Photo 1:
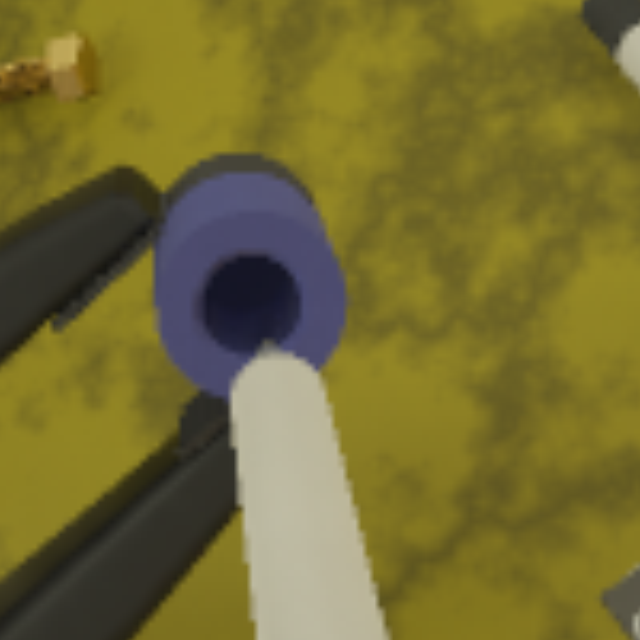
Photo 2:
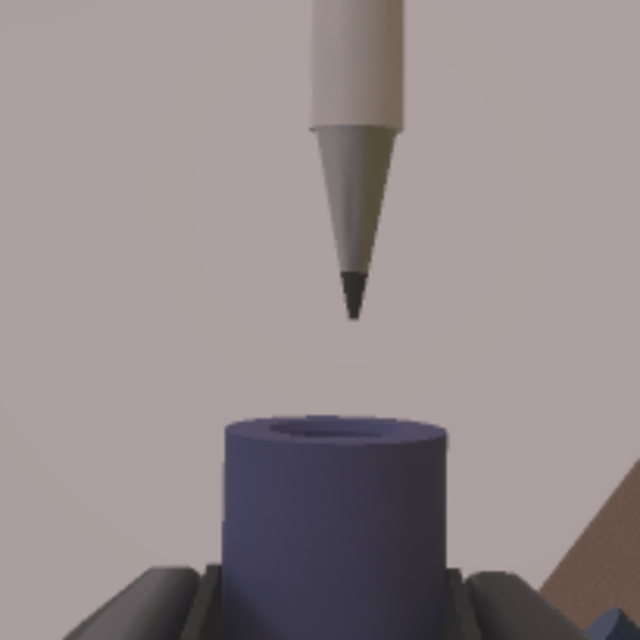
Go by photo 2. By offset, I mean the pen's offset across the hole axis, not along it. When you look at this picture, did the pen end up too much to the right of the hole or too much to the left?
right
